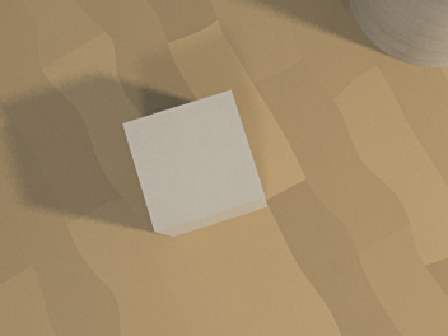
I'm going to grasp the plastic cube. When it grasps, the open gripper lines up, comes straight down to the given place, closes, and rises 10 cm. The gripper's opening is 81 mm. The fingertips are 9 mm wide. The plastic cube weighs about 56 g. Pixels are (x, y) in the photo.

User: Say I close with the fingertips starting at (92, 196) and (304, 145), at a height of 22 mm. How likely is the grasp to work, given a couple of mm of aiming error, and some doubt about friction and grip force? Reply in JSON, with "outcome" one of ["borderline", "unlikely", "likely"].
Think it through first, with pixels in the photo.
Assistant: Way in: clear.
The fingers overlap it by 18 mm from their tips.
Width at the pads: 39 mm
Once gripped, the pads press on it head-on.
Weight: about 56 g
Center of mass: (200, 168), 1 mm horizontally from the middle of where it's gripped
The pads can hold that.
Answer: {"outcome": "likely"}
